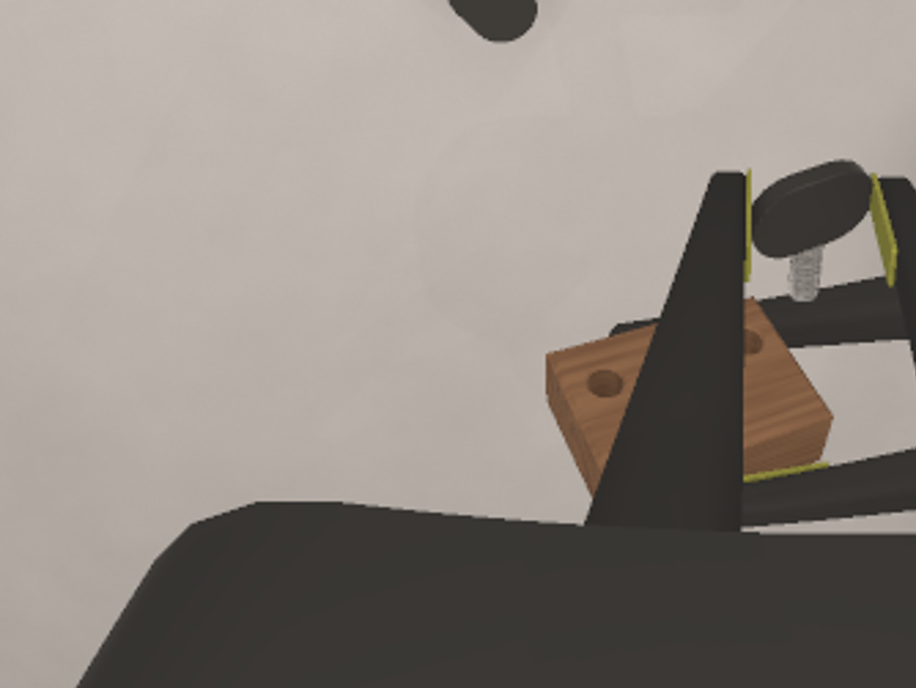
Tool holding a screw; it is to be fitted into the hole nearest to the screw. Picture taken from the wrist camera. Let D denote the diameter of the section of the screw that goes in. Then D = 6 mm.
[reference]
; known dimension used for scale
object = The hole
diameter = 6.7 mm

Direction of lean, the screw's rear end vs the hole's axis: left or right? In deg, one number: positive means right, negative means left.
-5
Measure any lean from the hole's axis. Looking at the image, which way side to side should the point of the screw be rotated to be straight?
Left
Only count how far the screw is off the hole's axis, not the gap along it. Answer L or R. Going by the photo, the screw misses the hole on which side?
R
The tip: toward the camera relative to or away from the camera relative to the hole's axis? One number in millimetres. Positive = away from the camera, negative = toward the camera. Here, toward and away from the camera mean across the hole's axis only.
3.4
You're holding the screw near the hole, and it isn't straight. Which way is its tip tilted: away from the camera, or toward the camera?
away
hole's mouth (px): (745, 340)
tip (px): (803, 290)
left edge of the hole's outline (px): (729, 336)
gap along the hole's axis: 13.3 mm
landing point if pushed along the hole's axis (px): (792, 336)
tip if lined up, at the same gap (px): (754, 294)
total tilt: 6°
